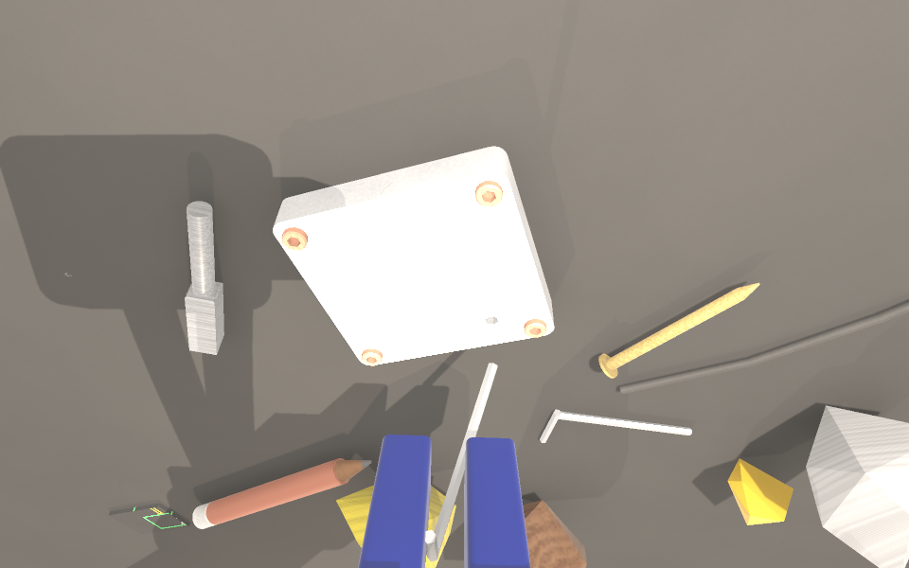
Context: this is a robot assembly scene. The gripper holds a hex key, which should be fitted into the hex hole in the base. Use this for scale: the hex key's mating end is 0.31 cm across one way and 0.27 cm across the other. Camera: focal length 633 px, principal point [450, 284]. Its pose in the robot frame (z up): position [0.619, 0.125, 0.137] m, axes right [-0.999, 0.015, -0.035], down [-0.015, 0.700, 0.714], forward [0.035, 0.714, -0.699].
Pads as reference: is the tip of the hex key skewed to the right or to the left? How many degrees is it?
16° right
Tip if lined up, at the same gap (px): [492, 356]
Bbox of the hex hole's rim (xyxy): [485, 317, 497, 325]
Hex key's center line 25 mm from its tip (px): [467, 444]

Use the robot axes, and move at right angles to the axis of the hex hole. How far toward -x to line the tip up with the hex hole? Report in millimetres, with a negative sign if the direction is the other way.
-0.4

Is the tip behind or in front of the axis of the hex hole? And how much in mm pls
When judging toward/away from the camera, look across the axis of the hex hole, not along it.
3.9 mm behind

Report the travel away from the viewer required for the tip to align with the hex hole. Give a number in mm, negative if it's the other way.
-3.9

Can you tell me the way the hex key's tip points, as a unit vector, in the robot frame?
[-0.28, -0.17, -0.94]
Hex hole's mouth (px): [491, 321]

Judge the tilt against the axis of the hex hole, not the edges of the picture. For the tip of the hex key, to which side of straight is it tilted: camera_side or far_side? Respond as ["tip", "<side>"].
["tip", "camera_side"]

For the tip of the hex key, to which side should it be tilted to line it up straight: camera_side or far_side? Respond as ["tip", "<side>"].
["tip", "far_side"]

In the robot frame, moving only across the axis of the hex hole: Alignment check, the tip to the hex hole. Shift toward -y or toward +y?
-y
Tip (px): [493, 364]

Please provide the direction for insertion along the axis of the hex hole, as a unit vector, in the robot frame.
[0.00, 0.00, -1.00]

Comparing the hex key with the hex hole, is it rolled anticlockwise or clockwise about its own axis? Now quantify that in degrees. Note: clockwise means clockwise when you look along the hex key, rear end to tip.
Unclear from this view: probably between 42° clockwise and 7° clockwise. I'd look again from closer, or from another side.

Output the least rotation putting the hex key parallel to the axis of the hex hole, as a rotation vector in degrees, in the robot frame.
[10, -16, 0]

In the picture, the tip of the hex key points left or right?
right

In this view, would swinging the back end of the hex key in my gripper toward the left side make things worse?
Yes
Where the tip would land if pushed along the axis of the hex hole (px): [492, 329]
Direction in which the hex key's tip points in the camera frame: [0.31, -0.79, 0.53]
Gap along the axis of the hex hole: 13.5 mm
